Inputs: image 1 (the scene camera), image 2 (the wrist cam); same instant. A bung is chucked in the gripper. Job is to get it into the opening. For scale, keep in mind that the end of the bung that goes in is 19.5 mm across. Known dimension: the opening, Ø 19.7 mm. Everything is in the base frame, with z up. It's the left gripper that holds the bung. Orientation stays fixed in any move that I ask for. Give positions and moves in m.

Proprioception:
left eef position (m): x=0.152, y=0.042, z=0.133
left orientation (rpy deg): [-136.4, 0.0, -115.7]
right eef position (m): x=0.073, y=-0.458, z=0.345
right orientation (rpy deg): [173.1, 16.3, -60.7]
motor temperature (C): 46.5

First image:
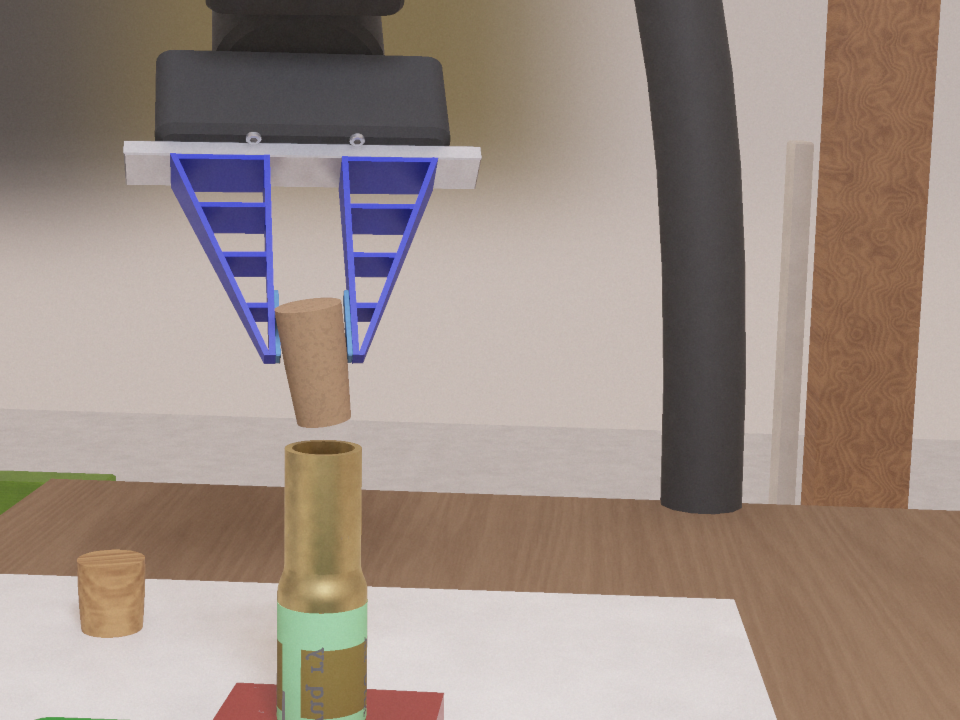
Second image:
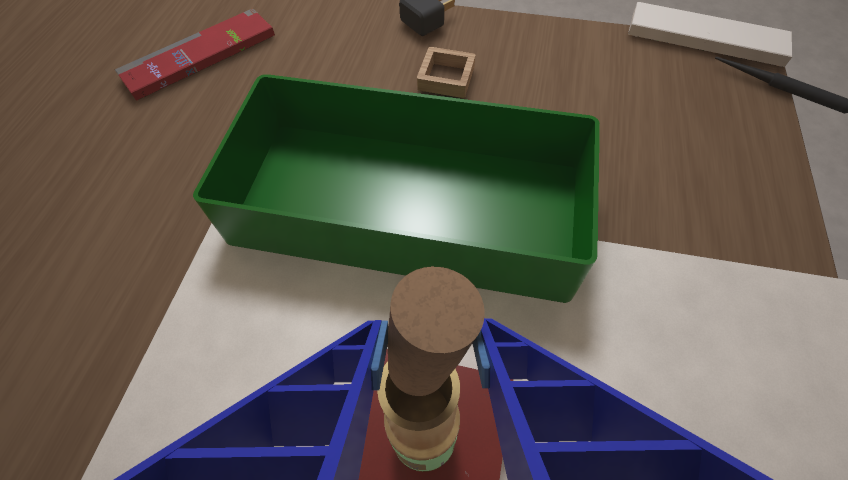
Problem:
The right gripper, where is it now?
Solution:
x=0.073, y=-0.458, z=0.345
